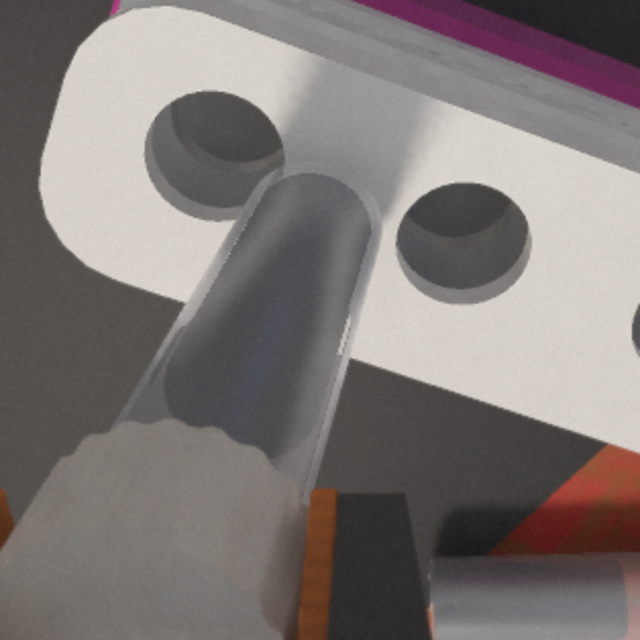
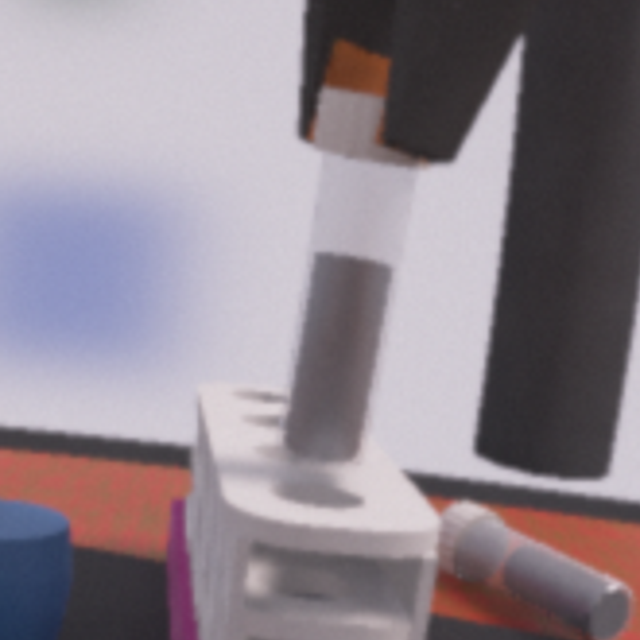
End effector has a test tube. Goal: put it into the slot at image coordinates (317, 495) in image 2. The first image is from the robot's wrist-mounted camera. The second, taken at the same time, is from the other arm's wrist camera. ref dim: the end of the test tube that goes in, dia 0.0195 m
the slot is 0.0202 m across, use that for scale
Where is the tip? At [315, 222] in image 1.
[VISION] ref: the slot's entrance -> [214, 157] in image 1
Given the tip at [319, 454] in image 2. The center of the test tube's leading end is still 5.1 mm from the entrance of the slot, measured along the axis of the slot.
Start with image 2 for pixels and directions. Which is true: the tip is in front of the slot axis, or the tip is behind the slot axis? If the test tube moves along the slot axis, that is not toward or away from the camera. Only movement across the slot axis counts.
behind
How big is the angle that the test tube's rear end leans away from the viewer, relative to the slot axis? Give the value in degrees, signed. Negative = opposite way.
-5
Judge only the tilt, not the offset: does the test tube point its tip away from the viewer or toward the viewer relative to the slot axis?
away
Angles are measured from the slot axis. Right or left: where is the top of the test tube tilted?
right
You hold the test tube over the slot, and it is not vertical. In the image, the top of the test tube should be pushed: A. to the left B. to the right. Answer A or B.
A
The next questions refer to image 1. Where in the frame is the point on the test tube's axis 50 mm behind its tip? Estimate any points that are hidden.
[224, 435]
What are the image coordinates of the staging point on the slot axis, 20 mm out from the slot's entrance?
[188, 214]
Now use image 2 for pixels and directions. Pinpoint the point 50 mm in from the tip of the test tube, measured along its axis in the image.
[359, 228]
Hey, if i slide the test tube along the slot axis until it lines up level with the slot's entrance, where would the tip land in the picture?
[316, 477]
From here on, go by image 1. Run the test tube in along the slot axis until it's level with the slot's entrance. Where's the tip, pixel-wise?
[317, 208]
